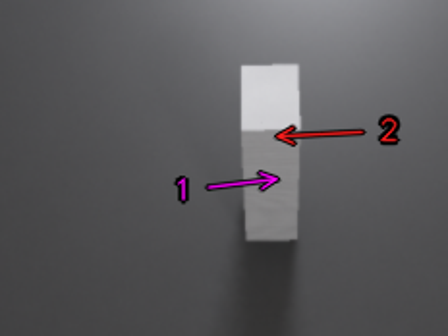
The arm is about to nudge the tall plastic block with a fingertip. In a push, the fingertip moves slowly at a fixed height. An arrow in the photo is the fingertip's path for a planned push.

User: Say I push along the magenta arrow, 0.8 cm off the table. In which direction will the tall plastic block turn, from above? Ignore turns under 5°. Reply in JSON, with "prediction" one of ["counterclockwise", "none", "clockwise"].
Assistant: {"prediction": "clockwise"}
